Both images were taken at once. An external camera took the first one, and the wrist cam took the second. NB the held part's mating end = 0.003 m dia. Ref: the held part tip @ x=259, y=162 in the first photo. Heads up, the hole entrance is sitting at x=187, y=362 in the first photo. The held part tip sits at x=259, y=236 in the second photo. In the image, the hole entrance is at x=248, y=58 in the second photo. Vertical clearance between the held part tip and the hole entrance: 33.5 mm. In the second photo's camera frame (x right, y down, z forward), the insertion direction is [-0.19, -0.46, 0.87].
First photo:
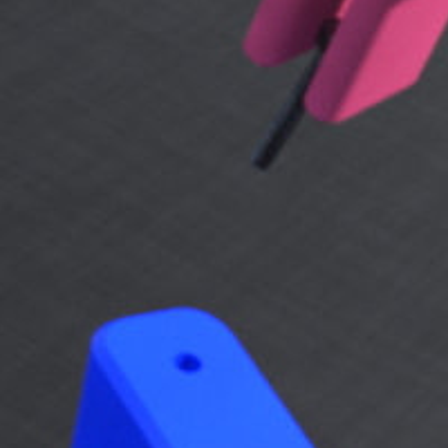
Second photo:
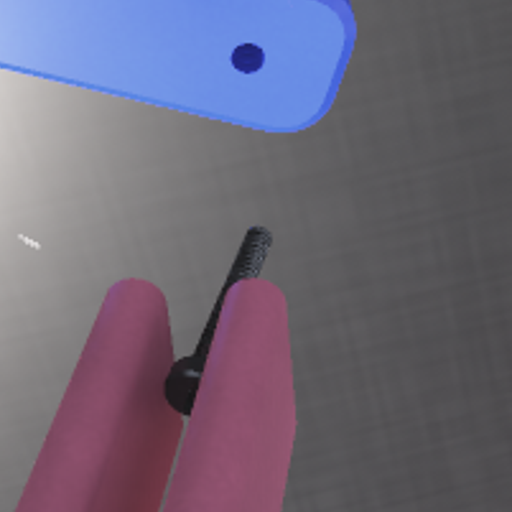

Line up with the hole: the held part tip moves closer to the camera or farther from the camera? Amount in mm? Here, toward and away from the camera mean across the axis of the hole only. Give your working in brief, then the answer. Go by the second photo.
The second photo: leading end at x=259, y=236, hole at x=248, y=58
The first photo: leading end at x=259, y=162, hole at x=187, y=362
Let g be the gap along the axis, d the offset away from the second photo's camera, and s the offset to the right in the second photo
s ≈ -0.4 mm
In the second photo it looks 19.3 mm out along the axis: 0.43 g + 0.9 d = 19.3
In the first photo it looks 28.5 mm out along the axis: 0.77 g + 0.52 d + 0.36 s = 28.5
Solving: g = 33.5 mm, d = 5.4 mm
Answer: Closer, 5.4 mm
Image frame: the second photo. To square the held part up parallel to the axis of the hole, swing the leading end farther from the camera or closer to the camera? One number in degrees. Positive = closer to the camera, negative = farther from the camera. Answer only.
-2
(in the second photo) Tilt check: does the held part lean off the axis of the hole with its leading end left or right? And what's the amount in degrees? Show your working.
Leading end at x=259, y=236
20 mm back along its center line: x=208, y=357
If it were straight, that would be at x=269, y=350
The difference has a component of 61.0 px left
At about 10.64 px/mm, that's 61.0 / 10.64 = 5.7 mm
Its back end leans asin(5.7 / 20) = 17° that way, so its leading end points right
Answer: Right, 17°
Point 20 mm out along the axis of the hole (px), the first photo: x=212, y=253
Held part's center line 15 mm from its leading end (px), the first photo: x=307, y=88
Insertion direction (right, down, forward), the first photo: [-0.14, 0.72, 0.68]
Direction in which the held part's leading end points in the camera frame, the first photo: [-0.36, 0.54, 0.76]
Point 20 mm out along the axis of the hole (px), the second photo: x=254, y=133
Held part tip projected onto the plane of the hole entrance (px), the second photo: x=247, y=95
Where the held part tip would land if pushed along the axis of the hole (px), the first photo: x=214, y=350
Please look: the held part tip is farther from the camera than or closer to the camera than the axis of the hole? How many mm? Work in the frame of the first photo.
Farther, 4.2 mm
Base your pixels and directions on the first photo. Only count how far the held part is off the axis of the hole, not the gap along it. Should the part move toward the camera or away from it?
toward
